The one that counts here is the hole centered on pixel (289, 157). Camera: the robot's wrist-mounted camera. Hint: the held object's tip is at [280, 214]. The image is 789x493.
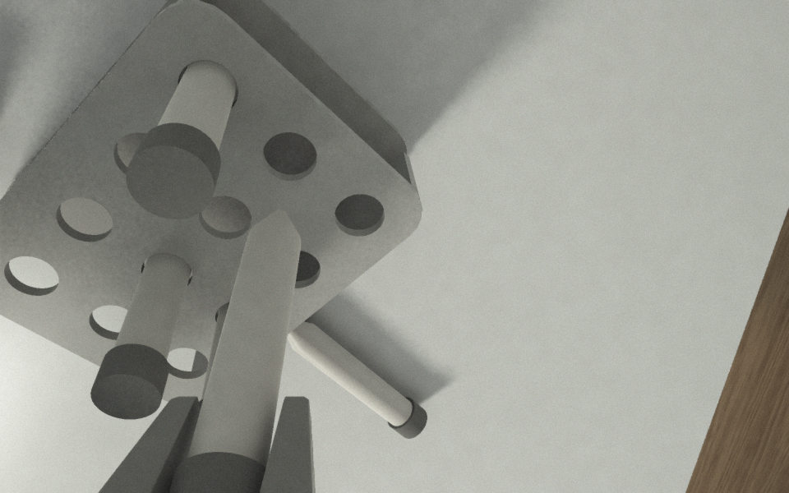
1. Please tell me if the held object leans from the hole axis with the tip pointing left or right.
right

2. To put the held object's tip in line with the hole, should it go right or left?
right

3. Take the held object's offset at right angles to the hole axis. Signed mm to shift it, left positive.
-1.2 mm

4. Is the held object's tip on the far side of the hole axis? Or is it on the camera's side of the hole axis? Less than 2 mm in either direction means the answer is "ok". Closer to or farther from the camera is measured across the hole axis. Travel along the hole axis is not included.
far side

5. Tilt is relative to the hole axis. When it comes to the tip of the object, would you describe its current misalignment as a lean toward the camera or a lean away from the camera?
Toward

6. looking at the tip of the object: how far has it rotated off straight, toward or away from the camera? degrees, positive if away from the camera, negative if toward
-2°
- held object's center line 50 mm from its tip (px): [250, 354]
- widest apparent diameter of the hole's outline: 55 px
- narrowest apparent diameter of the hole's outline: 48 px
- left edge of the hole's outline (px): [262, 154]
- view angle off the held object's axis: 35°
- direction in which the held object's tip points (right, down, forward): [-0.03, -0.60, 0.80]
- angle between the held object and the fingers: 4°
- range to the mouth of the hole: 17.6 cm
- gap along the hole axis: 14.2 mm
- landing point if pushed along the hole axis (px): [282, 188]
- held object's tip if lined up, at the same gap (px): [287, 182]
